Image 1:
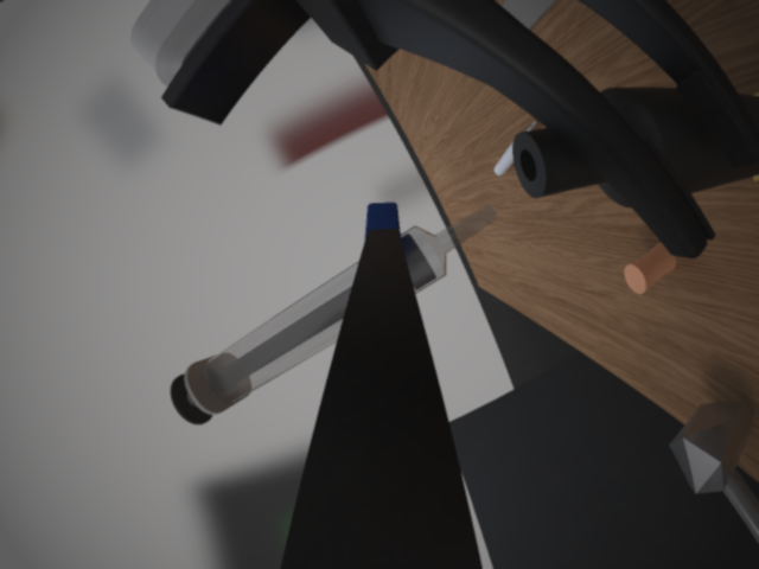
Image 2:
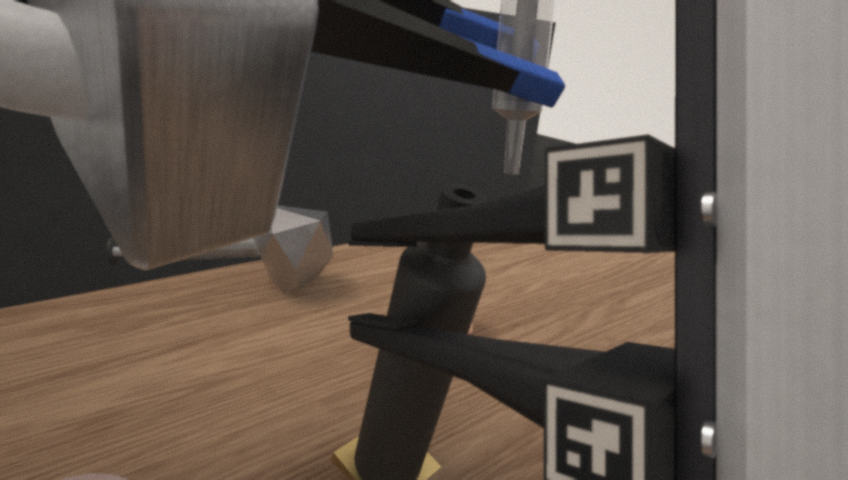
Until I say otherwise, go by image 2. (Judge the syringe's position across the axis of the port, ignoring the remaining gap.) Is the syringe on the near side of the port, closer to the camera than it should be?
No
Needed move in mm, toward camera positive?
24.7 mm
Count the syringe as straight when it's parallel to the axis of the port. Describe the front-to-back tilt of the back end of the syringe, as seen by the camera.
Leaning away from the camera
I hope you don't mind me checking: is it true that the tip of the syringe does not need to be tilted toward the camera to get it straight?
Yes
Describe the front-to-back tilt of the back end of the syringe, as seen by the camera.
Leaning away from the camera
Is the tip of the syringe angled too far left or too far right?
Too far right
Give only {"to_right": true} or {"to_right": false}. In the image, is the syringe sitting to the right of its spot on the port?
{"to_right": true}
